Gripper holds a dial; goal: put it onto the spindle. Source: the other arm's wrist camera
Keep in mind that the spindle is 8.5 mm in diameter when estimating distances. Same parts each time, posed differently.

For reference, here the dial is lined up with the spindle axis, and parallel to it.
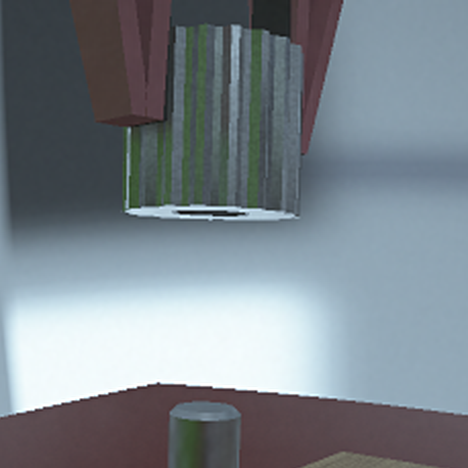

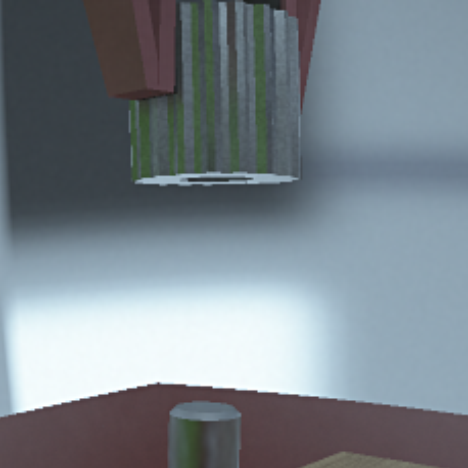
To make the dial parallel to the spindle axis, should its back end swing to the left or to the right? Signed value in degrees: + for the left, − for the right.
-3
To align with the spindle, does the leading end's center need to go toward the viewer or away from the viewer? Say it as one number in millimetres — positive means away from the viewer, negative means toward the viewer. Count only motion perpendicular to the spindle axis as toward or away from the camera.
-4
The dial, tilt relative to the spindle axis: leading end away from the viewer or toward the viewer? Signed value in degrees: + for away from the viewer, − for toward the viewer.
+3
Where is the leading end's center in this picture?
(216, 179)
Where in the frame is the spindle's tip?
(205, 407)

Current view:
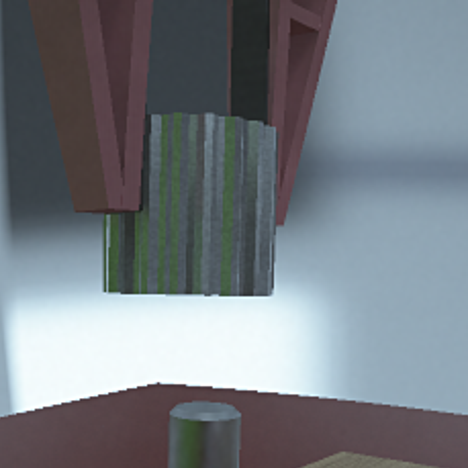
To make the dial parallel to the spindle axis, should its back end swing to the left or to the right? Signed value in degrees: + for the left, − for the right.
0
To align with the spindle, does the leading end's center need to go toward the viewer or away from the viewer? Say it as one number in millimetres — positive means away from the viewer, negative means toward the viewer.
-3
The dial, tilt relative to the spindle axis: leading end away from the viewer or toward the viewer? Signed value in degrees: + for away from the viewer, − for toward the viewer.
0
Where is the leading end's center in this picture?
(188, 292)
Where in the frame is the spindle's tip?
(205, 407)

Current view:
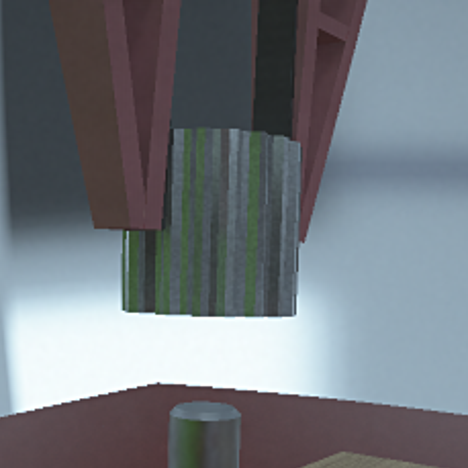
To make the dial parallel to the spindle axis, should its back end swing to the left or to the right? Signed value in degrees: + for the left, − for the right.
0
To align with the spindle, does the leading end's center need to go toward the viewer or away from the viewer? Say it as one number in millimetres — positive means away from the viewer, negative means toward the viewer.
0
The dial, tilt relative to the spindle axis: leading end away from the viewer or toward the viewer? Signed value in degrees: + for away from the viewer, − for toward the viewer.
0
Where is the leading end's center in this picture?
(208, 311)
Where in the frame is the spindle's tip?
(205, 407)

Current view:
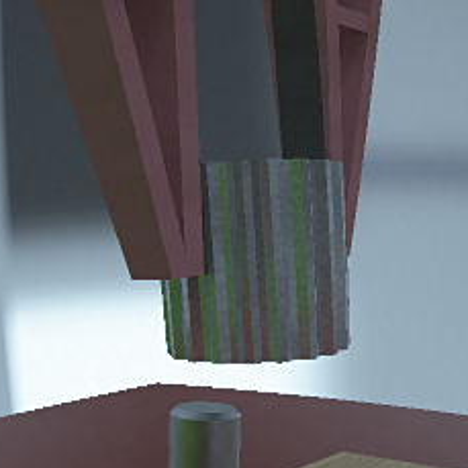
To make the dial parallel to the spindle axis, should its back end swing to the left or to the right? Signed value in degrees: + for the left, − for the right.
-6
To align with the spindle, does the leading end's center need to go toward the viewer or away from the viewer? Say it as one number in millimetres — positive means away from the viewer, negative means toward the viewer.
+5
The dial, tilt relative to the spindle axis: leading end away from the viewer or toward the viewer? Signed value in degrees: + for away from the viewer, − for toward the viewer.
+4
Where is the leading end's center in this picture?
(258, 346)
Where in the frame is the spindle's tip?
(205, 407)

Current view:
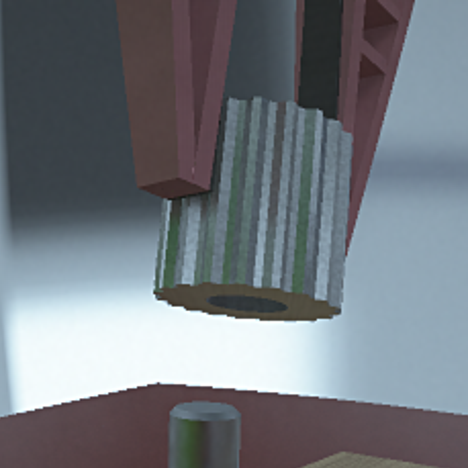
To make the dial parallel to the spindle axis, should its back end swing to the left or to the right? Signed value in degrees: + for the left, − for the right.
+3
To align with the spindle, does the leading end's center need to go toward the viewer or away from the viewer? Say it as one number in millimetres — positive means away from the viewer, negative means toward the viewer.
+6
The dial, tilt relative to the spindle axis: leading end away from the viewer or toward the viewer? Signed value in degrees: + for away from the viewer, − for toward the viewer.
-13
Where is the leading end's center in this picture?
(247, 304)
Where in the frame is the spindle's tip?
(205, 407)

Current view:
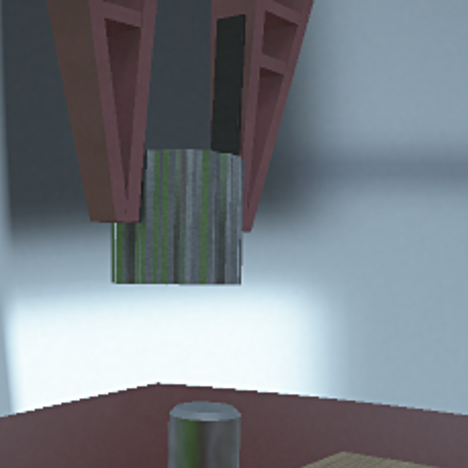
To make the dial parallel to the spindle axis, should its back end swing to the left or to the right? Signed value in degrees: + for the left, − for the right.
0
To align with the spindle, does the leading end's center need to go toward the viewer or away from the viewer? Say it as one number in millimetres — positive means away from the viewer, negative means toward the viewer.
-30
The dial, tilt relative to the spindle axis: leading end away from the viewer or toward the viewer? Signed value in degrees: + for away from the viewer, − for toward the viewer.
0
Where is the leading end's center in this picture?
(176, 283)
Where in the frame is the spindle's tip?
(205, 407)

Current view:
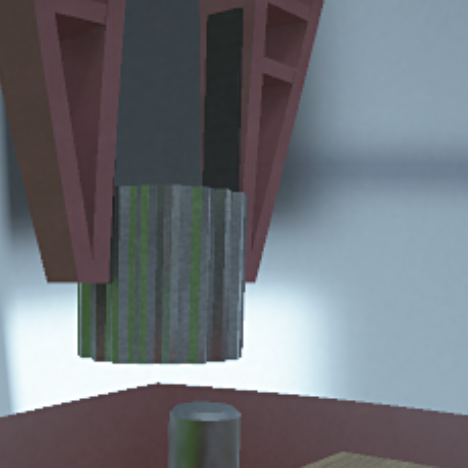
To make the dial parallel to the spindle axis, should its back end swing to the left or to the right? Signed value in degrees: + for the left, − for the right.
0
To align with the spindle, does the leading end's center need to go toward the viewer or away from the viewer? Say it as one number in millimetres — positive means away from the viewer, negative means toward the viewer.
-4
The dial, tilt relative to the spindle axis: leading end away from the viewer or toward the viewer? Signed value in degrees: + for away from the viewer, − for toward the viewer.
0
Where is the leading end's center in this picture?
(160, 354)
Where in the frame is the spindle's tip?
(205, 407)
